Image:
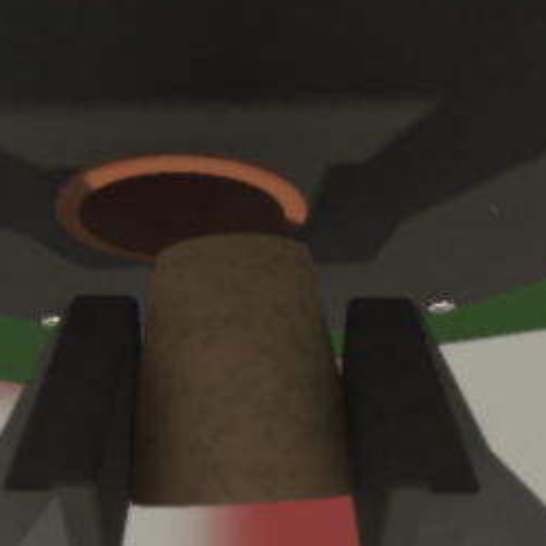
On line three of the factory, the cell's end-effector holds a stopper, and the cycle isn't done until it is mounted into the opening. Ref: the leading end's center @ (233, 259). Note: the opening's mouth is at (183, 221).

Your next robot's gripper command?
Swing the stopper's back end 4 deg nearer to the camera, pivoting on its leading end. Move the stopper 7.4 mm to the left and 8.7 mm nearer to the camera. Then guide it straight in.
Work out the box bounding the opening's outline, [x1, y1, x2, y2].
[78, 171, 284, 258]
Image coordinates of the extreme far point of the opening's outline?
(186, 258)
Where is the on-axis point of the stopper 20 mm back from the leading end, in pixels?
(239, 392)
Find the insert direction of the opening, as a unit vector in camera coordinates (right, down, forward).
[-0.02, -0.91, 0.42]
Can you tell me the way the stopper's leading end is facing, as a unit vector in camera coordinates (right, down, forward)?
[-0.05, -0.93, 0.35]
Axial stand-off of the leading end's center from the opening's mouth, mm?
2.5 mm
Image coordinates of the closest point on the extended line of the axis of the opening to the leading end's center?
(182, 237)
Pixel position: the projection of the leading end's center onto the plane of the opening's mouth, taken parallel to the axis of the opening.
(232, 244)
